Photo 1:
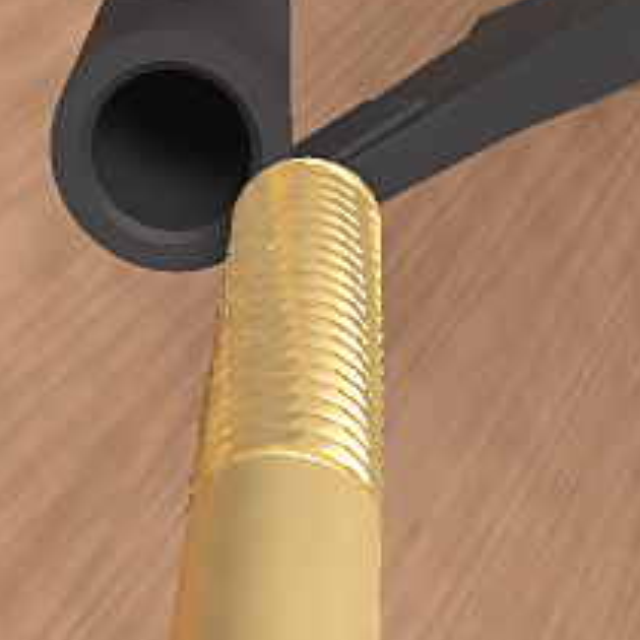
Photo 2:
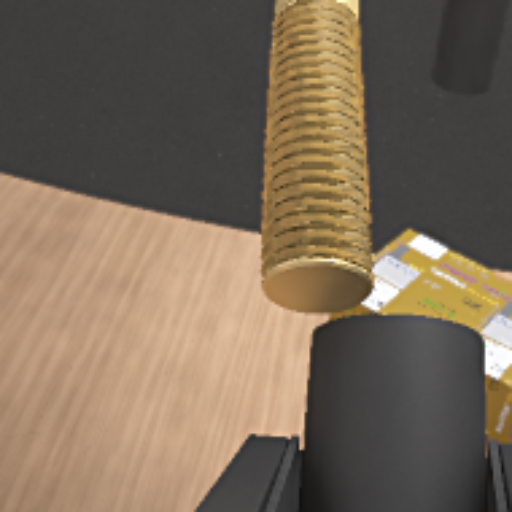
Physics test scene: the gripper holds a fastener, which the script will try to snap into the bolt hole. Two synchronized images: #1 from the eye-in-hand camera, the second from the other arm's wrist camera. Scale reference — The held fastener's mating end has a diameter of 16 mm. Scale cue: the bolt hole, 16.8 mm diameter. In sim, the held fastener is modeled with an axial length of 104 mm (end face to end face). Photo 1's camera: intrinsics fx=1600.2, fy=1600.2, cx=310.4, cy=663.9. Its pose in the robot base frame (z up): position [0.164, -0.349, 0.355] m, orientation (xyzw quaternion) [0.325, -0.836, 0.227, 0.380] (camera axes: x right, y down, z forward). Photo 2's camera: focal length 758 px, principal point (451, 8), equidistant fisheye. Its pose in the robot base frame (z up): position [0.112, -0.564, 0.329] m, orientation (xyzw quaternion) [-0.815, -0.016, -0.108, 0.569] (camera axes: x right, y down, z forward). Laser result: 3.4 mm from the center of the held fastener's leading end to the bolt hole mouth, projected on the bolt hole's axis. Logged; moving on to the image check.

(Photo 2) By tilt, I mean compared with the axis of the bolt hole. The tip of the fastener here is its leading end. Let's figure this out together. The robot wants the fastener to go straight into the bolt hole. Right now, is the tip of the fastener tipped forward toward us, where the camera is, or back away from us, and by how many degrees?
Forward toward us, 6 degrees.
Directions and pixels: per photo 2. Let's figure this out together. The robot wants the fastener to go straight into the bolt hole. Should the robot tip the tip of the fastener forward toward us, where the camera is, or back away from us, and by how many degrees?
Back away from us, 6 degrees.
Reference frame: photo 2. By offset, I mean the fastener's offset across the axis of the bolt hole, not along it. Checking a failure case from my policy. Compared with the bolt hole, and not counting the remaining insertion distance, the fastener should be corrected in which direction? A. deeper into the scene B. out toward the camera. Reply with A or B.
A
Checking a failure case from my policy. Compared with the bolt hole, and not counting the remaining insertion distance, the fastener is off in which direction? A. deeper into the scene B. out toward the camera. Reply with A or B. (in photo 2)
B
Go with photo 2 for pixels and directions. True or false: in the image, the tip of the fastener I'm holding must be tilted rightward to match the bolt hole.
False
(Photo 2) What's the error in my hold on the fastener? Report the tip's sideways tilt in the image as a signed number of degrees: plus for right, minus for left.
6°
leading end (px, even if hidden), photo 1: (306, 225)
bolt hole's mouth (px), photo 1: (171, 155)
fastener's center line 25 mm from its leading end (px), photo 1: (297, 350)
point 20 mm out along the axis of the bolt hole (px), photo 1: (158, 218)
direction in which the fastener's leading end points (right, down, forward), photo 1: [0.03, -0.67, 0.74]
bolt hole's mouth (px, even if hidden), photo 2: (398, 342)
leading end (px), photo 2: (317, 291)
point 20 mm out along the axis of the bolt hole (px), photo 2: (402, 224)
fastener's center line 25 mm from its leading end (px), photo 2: (315, 148)
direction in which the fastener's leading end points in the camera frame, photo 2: [0.12, 0.66, -0.74]
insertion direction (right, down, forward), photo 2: [0.00, 0.72, -0.69]
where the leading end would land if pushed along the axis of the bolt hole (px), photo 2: (315, 313)
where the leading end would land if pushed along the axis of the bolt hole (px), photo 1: (306, 215)
